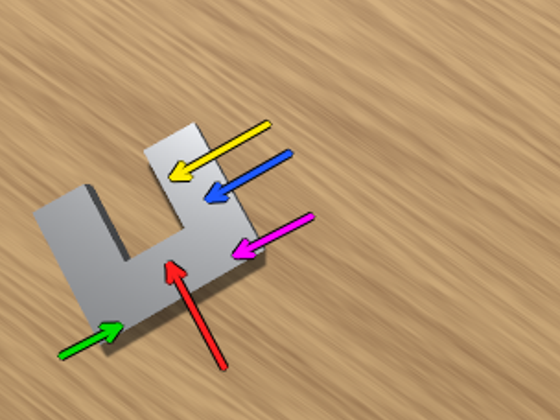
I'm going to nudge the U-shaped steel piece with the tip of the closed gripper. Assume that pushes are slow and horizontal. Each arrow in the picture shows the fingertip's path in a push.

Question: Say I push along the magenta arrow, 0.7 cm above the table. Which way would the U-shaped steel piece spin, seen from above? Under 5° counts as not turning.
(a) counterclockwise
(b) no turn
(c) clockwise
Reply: c

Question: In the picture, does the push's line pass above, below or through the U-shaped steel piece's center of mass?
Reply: Below it

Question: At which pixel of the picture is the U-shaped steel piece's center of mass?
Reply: (154, 238)
